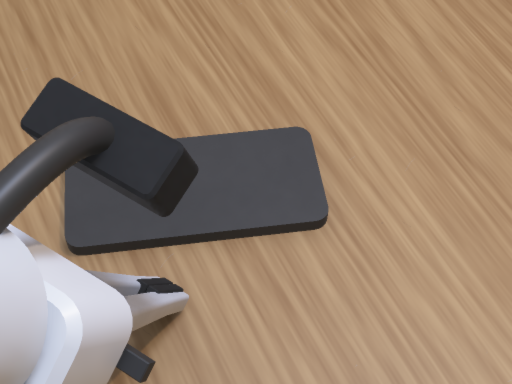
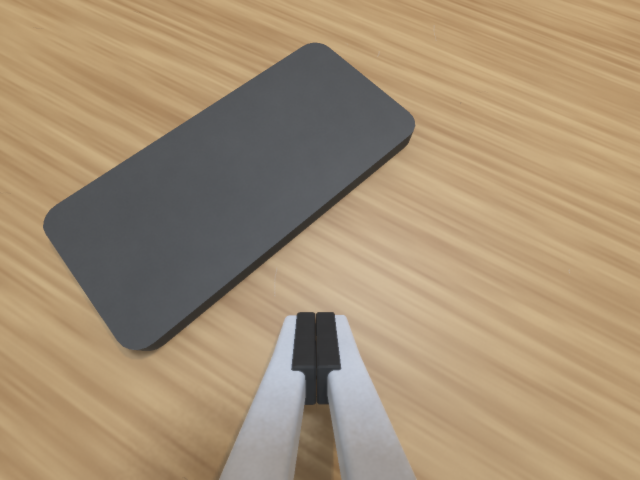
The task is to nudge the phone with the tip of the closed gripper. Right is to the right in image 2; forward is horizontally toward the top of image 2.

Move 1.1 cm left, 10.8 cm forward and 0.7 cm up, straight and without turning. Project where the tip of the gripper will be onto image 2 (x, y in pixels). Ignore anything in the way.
(293, 83)

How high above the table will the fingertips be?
1.1 cm

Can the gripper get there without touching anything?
No

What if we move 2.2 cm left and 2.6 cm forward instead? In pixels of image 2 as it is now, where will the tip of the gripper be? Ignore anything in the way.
(260, 259)
